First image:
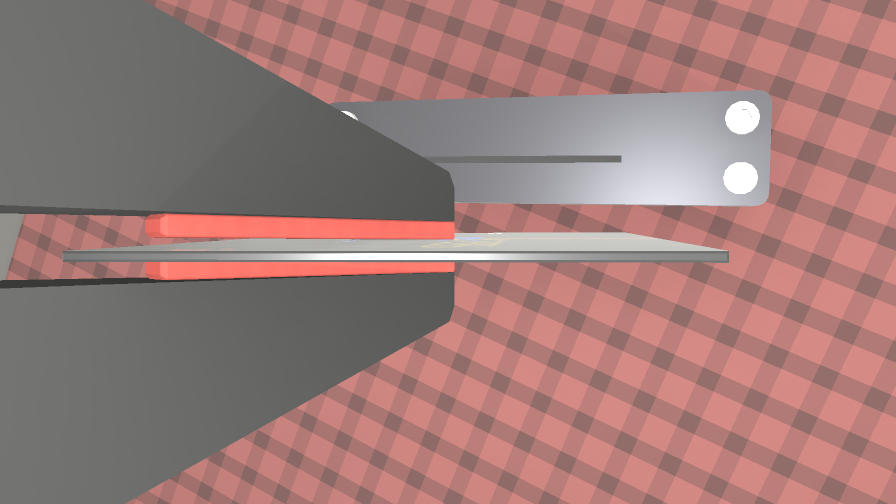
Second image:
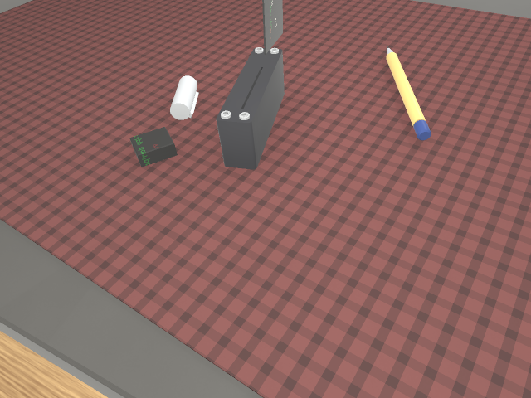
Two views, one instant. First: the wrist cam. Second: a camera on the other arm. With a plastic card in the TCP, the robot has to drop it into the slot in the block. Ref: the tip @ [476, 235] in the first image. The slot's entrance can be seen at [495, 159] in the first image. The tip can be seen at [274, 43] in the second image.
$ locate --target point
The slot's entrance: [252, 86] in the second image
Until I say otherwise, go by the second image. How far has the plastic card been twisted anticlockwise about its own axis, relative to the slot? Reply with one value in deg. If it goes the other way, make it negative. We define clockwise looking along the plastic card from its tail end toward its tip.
1
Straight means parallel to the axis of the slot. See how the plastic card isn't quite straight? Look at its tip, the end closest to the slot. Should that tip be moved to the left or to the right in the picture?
Right
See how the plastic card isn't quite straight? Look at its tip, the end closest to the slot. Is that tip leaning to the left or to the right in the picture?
Left
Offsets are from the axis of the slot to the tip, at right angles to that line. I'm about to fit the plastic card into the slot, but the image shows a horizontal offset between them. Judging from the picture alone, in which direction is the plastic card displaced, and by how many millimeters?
Right, 16.3 mm.
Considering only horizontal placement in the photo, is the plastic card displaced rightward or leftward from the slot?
It's displaced rightward.
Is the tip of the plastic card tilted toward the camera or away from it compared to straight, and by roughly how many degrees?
Toward the camera, 11°
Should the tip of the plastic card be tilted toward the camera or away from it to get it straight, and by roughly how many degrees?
Away from the camera, 11°
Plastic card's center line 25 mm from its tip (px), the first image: [461, 238]
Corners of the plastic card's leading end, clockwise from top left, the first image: [340, 233], [616, 232], [616, 237], [340, 237]
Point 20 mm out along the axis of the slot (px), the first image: [469, 153]
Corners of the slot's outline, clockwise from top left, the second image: [260, 67], [262, 67], [243, 108], [241, 108]
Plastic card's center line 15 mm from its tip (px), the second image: [273, 17]
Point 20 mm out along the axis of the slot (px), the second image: [250, 58]
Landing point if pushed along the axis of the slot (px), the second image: [276, 84]
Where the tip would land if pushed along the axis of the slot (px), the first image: [513, 231]
